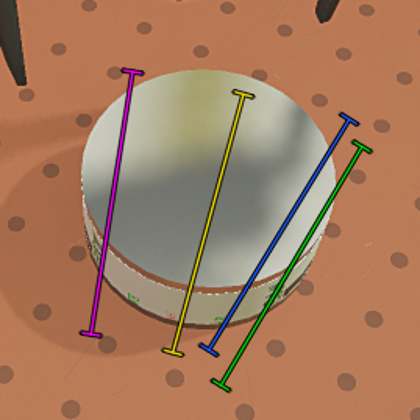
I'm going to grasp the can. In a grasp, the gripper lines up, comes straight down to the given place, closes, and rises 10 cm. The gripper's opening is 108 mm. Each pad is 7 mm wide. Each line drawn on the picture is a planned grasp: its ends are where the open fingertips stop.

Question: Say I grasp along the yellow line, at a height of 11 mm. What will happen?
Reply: It's held firmly, and lifts cleanly.
